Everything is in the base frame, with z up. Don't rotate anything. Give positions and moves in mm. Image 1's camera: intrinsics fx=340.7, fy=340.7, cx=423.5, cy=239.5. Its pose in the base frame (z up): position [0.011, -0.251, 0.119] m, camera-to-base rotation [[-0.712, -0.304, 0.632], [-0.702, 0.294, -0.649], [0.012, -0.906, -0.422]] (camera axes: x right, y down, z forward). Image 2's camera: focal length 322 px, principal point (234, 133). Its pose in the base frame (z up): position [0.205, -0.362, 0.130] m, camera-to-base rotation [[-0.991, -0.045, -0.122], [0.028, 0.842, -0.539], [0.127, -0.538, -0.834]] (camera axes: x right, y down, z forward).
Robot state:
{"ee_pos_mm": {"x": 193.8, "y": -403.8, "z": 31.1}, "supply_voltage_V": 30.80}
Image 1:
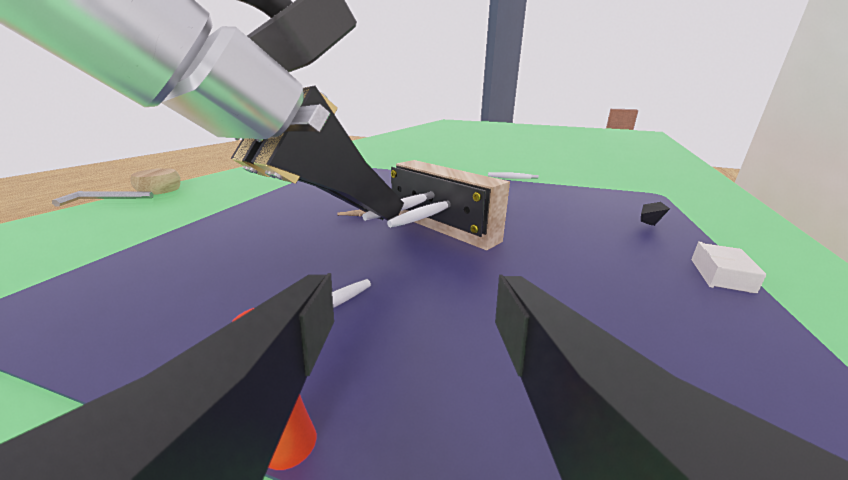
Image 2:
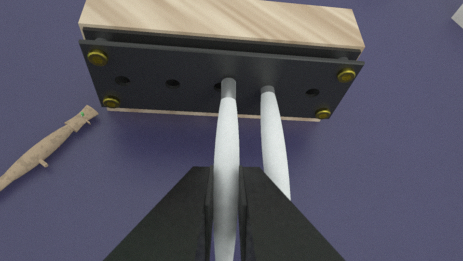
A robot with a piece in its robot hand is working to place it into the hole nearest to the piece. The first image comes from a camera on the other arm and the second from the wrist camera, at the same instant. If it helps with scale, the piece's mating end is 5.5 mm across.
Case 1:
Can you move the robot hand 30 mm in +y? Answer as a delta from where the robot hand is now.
{"x": 0.0, "y": 30.0, "z": 0.0}
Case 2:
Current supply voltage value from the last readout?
30.80 V
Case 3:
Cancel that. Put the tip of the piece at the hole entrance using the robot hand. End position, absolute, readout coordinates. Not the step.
{"x": 196.5, "y": -404.6, "z": 26.9}
